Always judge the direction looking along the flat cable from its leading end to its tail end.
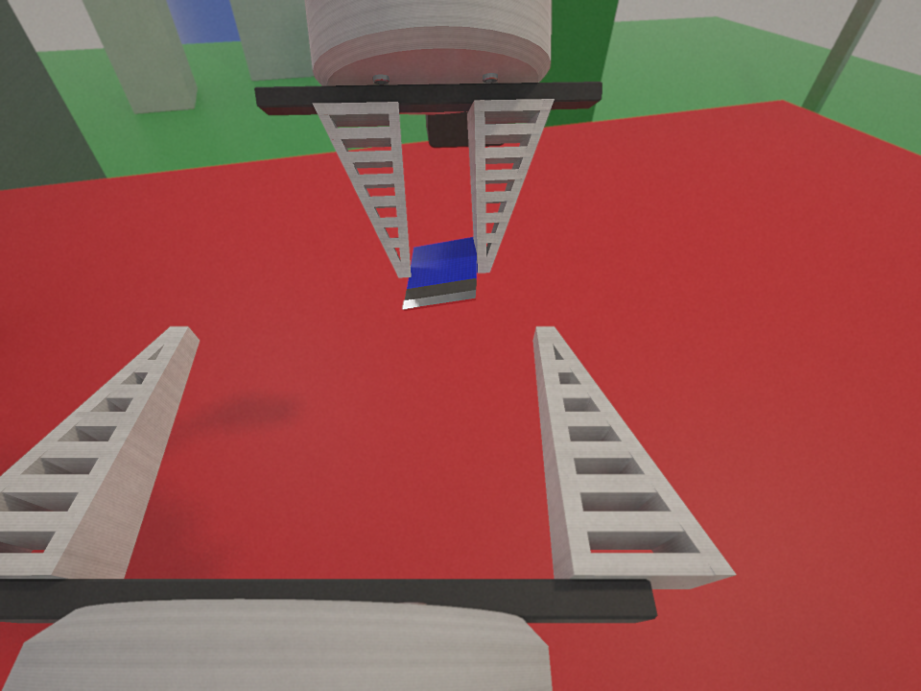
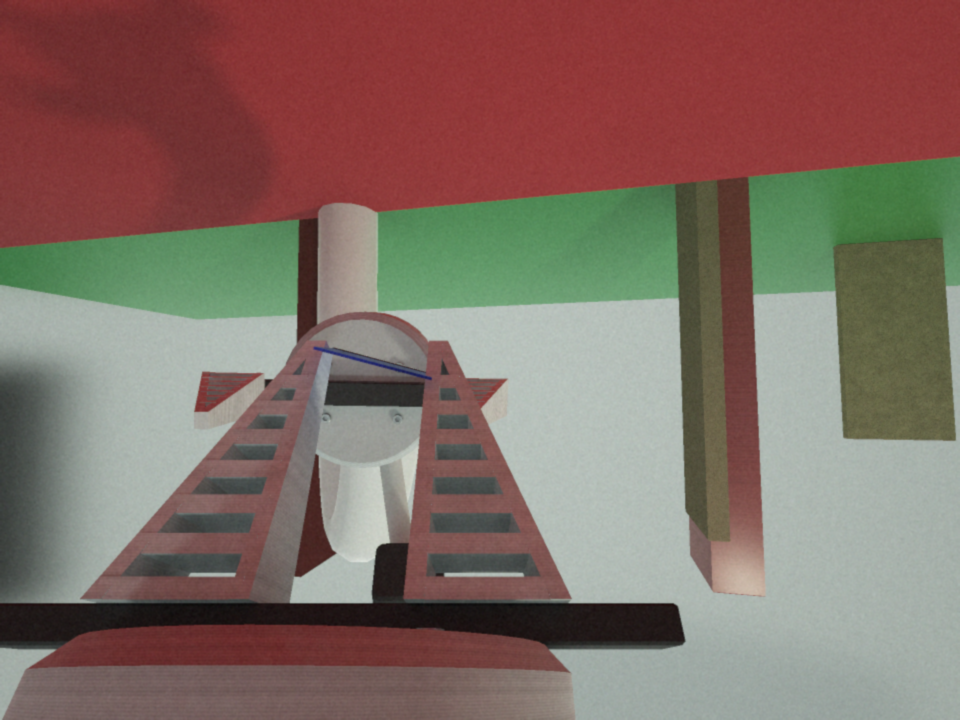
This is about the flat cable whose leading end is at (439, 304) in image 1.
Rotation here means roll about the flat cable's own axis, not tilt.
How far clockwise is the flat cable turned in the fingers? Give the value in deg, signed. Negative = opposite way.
-15
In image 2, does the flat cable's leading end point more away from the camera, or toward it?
Away
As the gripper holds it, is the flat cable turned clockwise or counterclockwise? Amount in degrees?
Counterclockwise, 15°
